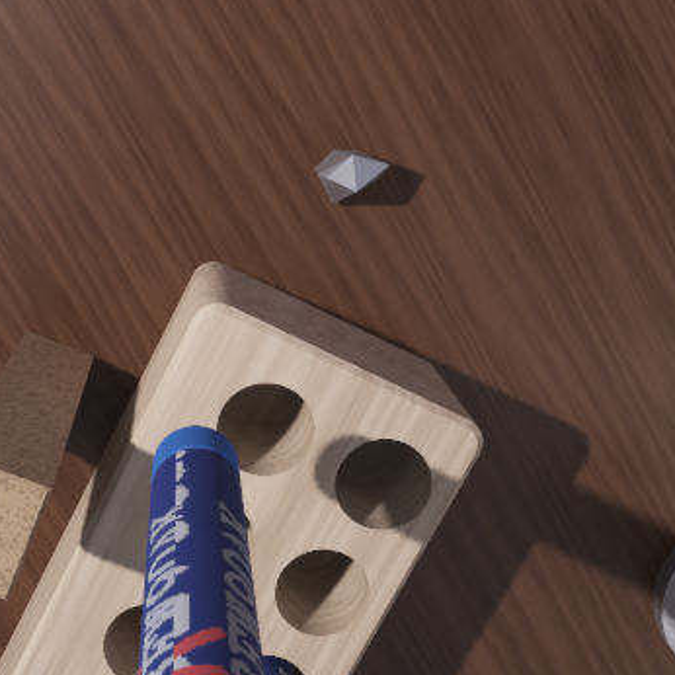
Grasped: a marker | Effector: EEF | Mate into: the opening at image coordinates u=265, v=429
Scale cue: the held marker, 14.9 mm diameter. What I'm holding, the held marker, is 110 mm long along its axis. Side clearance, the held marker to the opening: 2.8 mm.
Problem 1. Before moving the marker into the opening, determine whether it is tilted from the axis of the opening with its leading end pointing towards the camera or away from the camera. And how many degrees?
Towards, 1°

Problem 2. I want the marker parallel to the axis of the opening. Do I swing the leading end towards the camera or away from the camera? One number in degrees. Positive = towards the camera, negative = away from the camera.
-1
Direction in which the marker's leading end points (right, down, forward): [-0.01, -0.23, 0.97]
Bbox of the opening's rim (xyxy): [216, 383, 314, 475]
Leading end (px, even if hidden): (195, 463)

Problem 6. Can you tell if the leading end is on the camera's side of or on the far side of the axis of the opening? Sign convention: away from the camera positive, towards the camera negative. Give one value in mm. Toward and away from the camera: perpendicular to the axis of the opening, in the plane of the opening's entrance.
-8.8
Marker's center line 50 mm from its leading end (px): (199, 617)
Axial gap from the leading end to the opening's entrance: 36.3 mm
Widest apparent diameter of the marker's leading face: 74 px
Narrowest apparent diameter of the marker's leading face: 68 px
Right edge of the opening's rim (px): (314, 425)

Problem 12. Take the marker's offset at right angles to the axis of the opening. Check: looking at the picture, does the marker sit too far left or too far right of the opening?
Too far left

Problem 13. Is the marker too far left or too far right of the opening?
left
